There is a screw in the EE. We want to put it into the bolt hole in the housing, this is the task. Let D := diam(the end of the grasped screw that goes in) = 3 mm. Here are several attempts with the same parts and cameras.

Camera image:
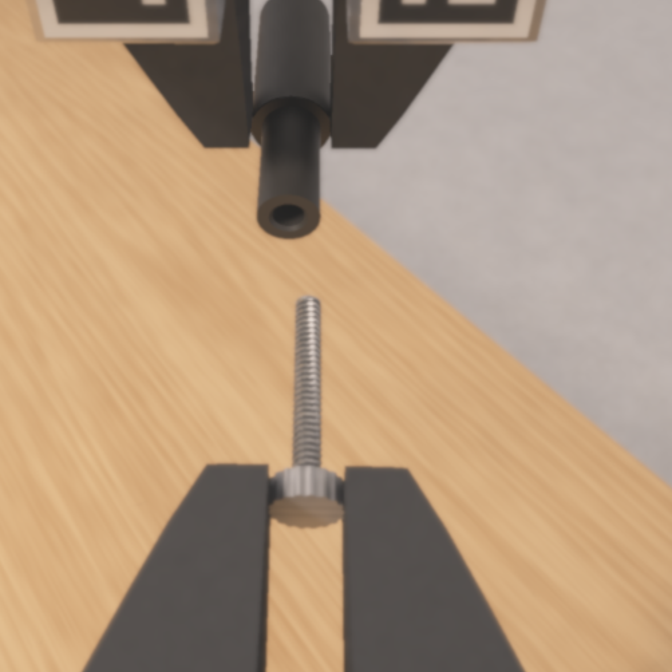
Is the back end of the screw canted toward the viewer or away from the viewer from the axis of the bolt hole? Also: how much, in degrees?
0 degrees
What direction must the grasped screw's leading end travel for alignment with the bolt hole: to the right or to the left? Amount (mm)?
left, 2.5 mm
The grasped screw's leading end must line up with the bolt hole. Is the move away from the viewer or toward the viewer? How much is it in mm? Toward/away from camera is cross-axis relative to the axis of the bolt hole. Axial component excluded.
toward, 1.8 mm
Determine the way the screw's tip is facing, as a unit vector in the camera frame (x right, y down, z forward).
[0.03, -0.73, 0.68]

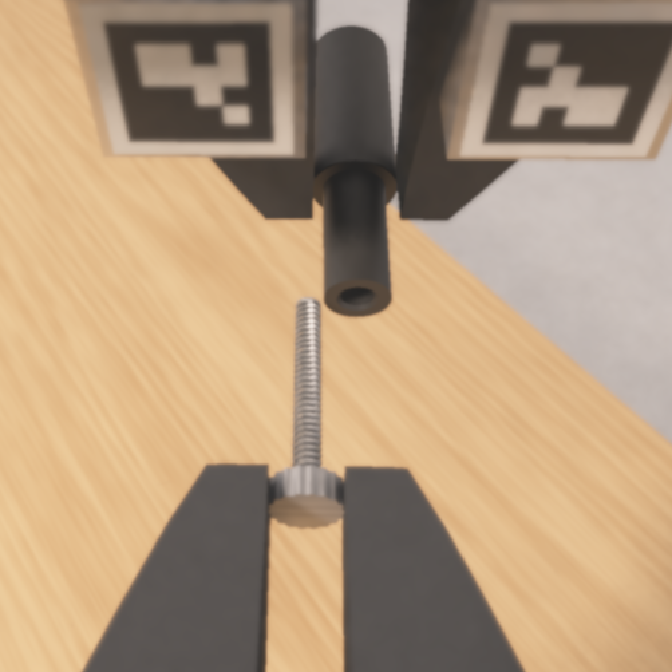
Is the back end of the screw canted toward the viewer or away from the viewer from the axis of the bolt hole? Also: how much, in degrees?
toward, 6 degrees
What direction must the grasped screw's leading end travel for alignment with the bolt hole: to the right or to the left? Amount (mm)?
right, 5.5 mm
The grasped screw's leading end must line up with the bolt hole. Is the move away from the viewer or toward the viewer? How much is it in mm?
away, 0.4 mm
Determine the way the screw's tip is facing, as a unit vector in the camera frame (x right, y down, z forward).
[0.03, -0.72, 0.69]
